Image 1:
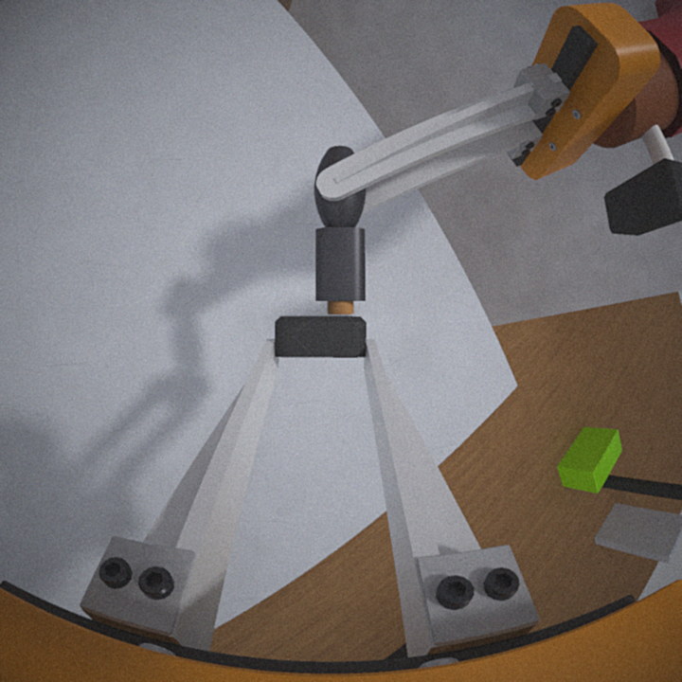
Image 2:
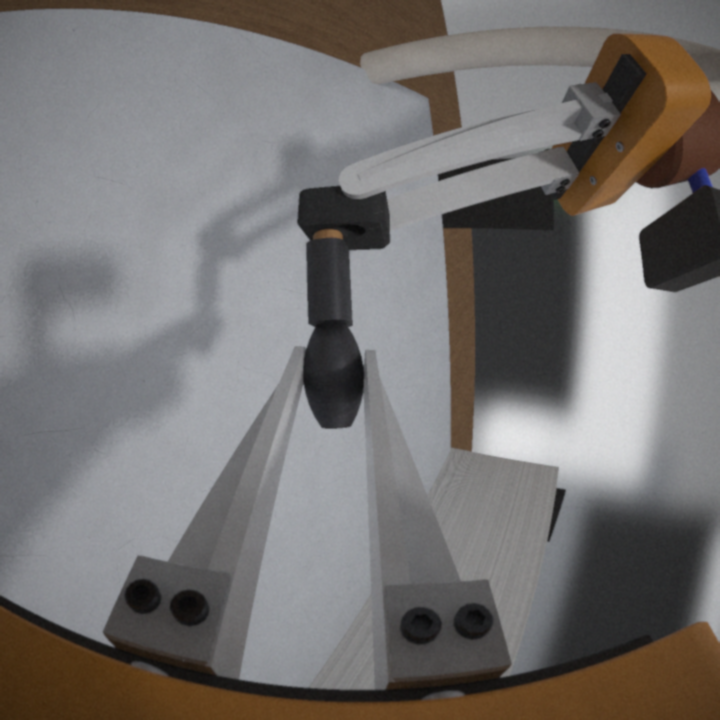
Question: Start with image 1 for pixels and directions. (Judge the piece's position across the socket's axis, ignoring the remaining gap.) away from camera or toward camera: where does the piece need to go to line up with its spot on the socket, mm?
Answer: toward camera, 9 mm
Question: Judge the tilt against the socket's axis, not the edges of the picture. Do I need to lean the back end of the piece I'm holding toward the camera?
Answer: No.
